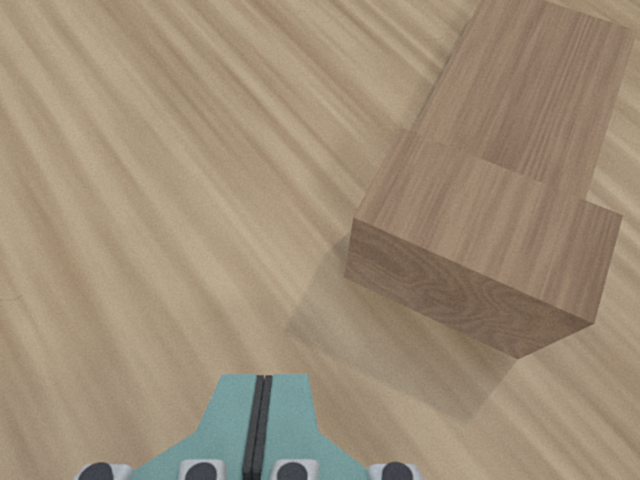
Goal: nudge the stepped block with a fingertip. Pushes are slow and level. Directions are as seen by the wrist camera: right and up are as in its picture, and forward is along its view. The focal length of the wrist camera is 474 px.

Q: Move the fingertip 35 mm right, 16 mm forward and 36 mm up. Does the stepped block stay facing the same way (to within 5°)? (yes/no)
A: yes

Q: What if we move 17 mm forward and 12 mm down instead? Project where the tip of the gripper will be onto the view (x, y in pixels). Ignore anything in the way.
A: (275, 435)

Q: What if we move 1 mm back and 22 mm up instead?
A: (266, 300)

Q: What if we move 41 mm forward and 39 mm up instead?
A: (282, 224)

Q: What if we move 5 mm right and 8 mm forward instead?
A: (296, 397)

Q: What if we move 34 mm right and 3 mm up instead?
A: (434, 394)

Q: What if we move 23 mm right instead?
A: (379, 410)
